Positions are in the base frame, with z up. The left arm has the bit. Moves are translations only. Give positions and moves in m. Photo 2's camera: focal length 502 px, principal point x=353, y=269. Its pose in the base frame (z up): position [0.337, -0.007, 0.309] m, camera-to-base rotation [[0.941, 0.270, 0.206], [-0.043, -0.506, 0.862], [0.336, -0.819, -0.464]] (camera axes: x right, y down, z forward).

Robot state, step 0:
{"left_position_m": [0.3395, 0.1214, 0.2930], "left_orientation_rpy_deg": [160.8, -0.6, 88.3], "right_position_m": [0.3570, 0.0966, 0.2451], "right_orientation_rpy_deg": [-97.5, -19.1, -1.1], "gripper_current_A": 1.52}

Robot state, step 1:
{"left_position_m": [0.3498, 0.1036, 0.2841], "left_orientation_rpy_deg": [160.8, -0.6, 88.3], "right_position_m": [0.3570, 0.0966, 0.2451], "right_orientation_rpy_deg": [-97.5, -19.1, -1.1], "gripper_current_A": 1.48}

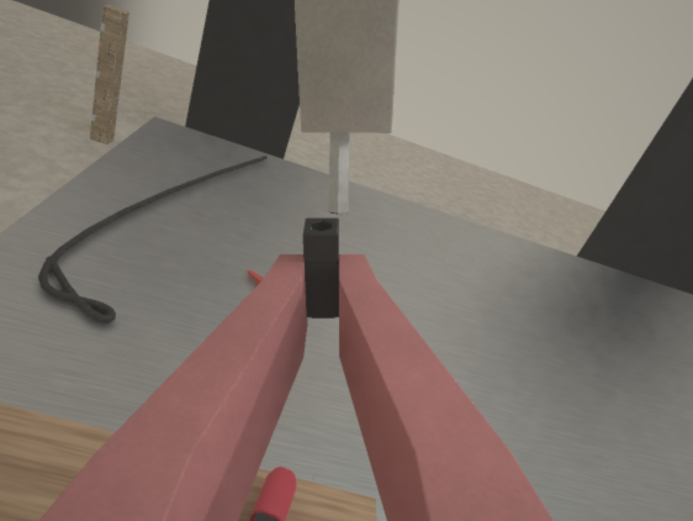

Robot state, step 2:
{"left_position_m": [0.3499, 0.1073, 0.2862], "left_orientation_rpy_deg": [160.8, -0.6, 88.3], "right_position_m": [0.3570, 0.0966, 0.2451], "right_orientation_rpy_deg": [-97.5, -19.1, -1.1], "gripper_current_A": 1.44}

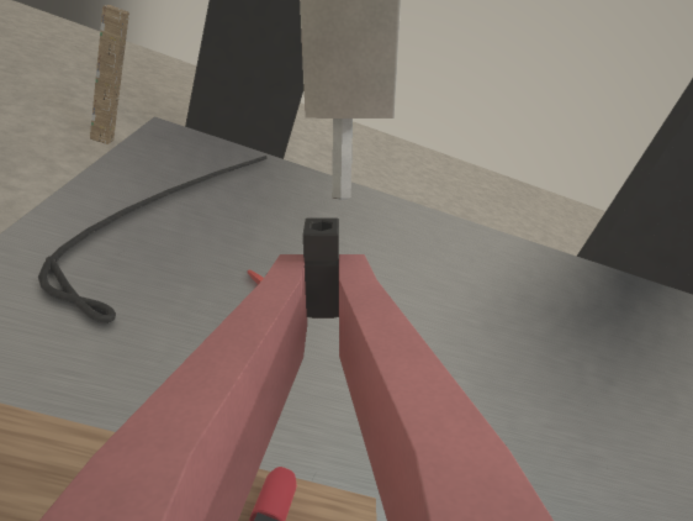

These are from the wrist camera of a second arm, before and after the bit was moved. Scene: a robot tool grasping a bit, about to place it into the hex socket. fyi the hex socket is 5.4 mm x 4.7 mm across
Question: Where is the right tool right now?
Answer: [0.3570, 0.0966, 0.2451]

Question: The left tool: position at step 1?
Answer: [0.3498, 0.1036, 0.2841]

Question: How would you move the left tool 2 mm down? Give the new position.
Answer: [0.3499, 0.1073, 0.2842]
